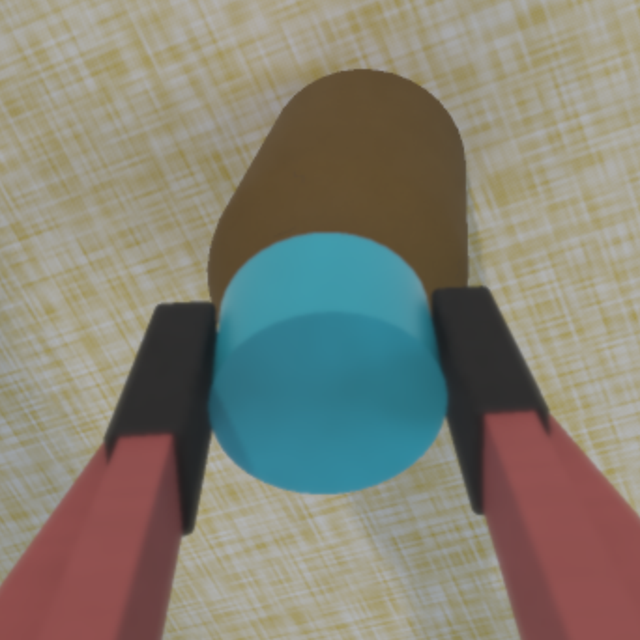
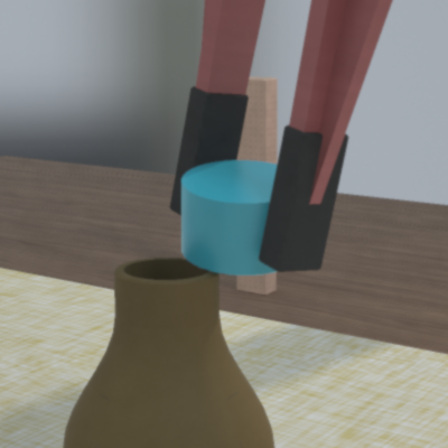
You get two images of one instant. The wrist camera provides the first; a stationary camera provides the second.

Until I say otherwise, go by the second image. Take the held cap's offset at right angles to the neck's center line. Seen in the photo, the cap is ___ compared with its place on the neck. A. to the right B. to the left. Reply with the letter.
A
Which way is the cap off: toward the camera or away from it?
Away from the camera, 7 mm.
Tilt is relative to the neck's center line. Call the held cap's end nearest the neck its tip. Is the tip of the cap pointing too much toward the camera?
No
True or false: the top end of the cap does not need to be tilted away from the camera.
False
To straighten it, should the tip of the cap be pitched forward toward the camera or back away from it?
The tip should be pitched forward toward the camera.
